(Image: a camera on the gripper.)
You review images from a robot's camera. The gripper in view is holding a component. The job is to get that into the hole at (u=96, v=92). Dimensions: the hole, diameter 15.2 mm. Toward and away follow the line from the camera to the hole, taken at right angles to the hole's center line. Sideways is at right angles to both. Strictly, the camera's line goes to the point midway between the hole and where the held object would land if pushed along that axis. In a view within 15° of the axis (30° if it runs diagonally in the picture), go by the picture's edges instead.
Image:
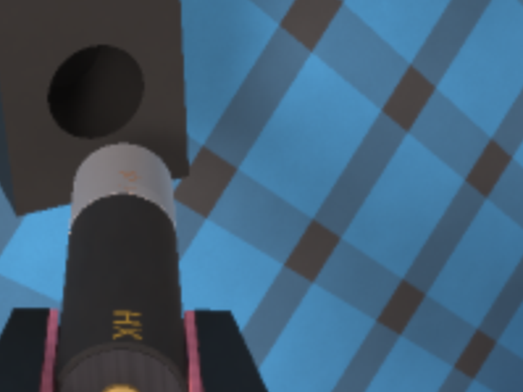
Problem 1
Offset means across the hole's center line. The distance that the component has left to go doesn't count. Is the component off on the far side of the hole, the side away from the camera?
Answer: Yes
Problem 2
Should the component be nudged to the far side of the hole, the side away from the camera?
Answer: No
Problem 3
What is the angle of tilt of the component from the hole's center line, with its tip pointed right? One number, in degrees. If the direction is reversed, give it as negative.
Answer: 15
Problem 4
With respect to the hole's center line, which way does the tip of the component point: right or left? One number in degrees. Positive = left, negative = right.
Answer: -15
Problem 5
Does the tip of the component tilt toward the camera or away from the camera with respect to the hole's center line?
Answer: away
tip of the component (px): [123, 187]
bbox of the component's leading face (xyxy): [73, 142, 172, 231]
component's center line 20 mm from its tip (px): [122, 257]
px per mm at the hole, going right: 6.7
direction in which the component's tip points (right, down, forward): [0.01, -0.39, 0.92]
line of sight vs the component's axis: 26 deg
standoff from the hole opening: 11.7 mm
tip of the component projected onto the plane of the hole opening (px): [97, 153]
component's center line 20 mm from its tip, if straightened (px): [174, 257]
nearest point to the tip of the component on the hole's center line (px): [122, 124]
